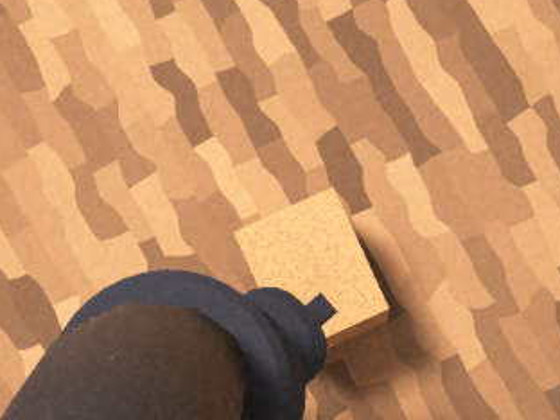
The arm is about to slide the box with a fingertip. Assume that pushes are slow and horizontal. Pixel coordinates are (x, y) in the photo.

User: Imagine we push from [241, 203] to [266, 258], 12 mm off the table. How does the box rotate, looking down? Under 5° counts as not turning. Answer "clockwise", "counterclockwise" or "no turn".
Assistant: counterclockwise
